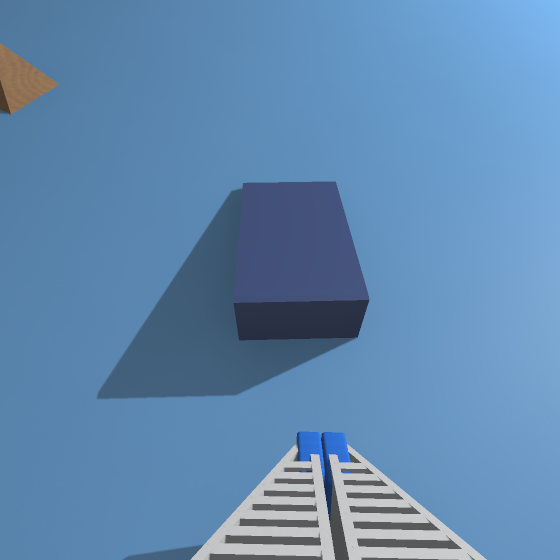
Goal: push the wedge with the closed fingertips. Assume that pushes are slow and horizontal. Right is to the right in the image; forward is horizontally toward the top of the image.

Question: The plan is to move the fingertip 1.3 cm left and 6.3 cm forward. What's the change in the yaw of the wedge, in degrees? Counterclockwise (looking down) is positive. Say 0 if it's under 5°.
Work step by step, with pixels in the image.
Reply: The push goes from (319, 459) to (269, 262).
In the image, it goes mostly up.
The center of mass is at (295, 260). Projected to the push's height, it's at (296, 242).
The push's line passes left of the center of mass.
Pushing up, left of the center of mass, turns it clockwise.
Answer: -10

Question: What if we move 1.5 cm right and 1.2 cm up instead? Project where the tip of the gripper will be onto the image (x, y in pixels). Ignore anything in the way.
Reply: (389, 446)

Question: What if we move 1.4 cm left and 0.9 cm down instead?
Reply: (262, 468)

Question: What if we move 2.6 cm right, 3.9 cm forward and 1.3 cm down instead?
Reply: (388, 345)
